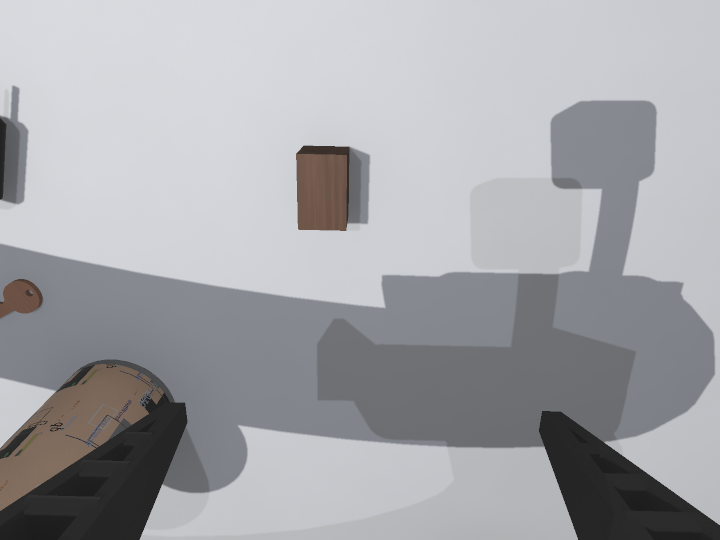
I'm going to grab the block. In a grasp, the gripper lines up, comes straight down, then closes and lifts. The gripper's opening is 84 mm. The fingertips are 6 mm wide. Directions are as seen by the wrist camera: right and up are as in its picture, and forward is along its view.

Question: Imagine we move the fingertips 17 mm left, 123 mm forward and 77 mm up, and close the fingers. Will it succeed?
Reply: Yes.

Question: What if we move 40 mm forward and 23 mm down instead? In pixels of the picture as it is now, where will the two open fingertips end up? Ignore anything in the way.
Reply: [229, 449] and [495, 456]
